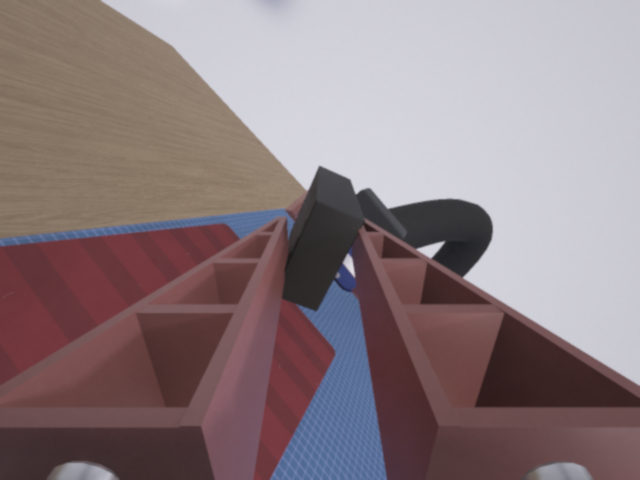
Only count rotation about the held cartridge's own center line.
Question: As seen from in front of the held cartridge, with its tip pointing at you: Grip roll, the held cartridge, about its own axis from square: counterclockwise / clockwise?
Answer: counterclockwise

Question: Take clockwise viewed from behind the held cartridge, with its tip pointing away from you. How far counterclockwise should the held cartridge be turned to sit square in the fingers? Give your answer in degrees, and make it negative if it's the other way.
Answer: 24

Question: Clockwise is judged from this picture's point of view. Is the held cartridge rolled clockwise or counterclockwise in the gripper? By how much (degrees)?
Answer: 24 degrees clockwise
